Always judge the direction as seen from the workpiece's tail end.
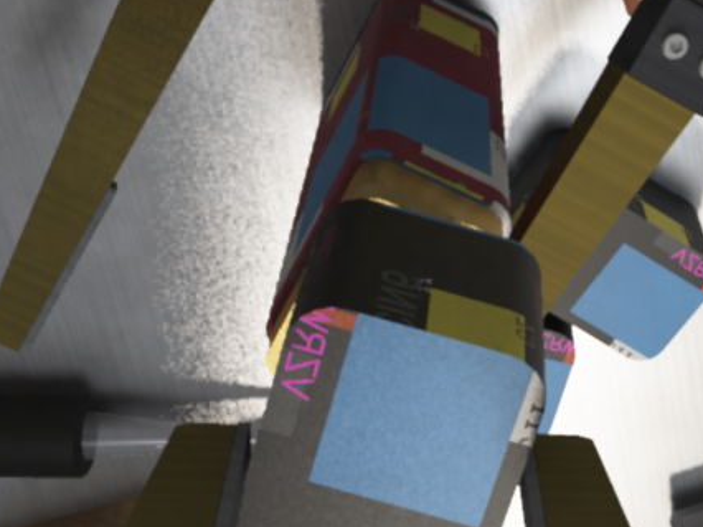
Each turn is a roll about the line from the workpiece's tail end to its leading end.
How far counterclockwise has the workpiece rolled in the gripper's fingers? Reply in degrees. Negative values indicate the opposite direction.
-13.4
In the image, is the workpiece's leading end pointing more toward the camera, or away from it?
away
